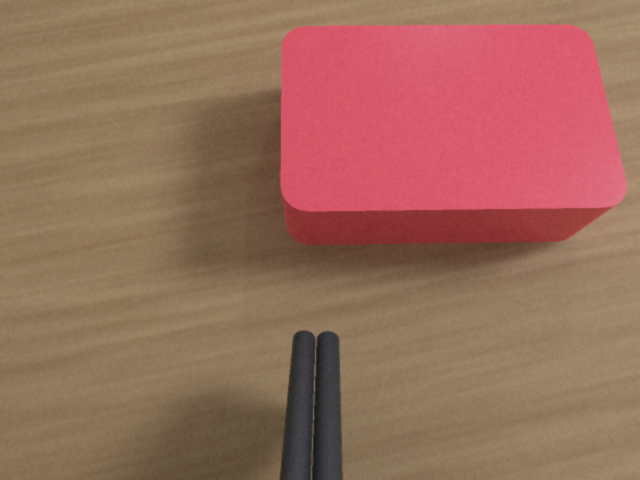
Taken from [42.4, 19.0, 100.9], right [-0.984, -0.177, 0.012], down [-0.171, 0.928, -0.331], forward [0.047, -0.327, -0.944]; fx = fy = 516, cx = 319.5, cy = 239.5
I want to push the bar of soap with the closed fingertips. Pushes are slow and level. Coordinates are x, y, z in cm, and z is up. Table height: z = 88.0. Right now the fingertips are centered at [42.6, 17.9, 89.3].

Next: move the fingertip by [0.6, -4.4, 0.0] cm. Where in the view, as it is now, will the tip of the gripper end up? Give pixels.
[323, 182]

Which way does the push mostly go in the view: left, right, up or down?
up

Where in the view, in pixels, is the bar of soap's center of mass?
[435, 136]

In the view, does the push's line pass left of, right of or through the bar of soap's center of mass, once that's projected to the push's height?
Left of it

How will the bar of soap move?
It slides, and turns clockwise by about 15° (seen from above).
